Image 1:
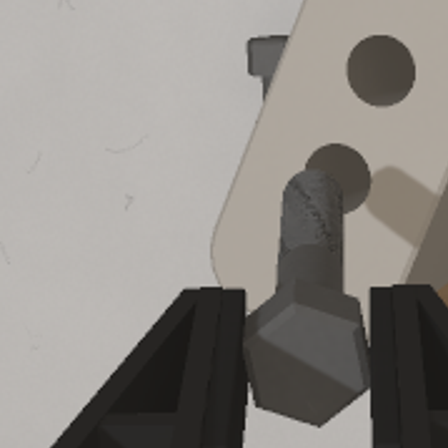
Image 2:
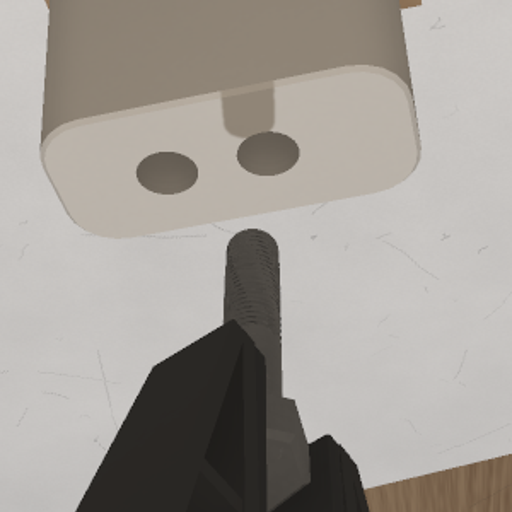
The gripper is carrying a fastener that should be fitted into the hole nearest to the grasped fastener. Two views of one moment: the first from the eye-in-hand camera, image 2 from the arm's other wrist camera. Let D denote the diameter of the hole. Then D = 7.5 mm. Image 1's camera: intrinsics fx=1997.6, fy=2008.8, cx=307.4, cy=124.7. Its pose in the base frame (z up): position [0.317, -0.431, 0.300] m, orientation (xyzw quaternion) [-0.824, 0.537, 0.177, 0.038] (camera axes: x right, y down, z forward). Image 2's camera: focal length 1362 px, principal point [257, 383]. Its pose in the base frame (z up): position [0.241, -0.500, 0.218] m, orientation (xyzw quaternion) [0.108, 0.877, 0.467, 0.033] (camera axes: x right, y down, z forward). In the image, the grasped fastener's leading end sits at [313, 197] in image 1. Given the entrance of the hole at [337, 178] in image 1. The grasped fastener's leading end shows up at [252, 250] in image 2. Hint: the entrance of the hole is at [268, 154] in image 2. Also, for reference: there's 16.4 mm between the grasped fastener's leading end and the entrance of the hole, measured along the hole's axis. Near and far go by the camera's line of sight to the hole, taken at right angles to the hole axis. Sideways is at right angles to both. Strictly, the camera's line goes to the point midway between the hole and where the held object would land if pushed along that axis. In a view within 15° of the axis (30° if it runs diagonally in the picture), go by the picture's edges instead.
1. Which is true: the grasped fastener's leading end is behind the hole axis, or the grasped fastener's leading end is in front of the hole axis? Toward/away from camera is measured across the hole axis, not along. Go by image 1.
in front

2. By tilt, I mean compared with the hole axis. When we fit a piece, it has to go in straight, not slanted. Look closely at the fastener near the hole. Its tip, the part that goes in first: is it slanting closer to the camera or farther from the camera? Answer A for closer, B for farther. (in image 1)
B

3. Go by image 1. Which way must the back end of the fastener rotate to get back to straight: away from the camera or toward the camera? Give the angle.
Away from the camera, 12°

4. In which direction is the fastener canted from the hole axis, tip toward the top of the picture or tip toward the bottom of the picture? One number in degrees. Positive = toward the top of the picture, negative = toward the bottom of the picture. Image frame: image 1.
17
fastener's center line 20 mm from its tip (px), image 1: [310, 275]
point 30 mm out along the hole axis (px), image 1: [231, 229]
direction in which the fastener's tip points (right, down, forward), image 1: [0.02, -0.30, 0.95]
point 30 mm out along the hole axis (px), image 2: [281, 361]
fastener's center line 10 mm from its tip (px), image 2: [252, 298]
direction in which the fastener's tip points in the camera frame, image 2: [0.00, -0.57, 0.82]
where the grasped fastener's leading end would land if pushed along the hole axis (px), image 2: [246, 143]
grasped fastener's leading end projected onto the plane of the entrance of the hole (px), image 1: [364, 171]
